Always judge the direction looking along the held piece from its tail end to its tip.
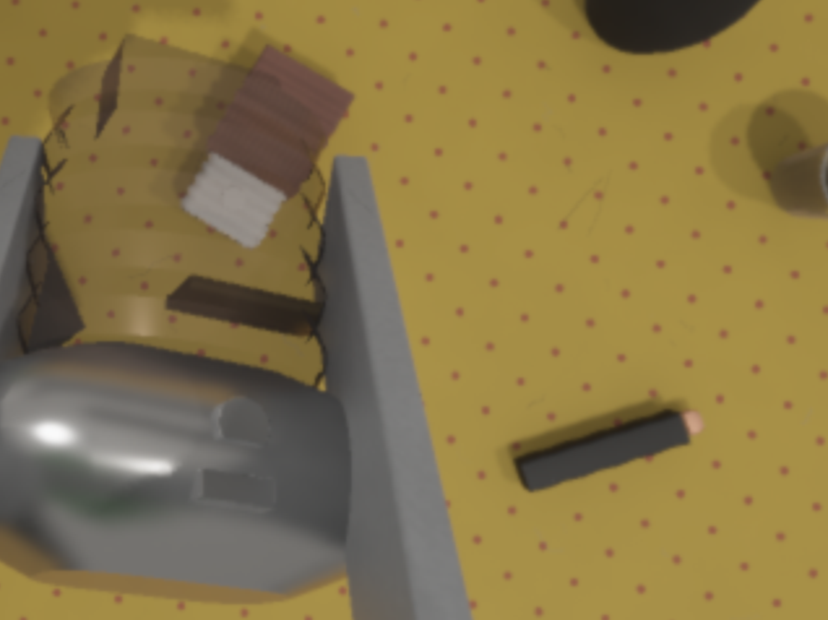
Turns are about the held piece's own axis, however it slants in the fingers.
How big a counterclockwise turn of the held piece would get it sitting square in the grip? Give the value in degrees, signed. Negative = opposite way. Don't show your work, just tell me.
+21
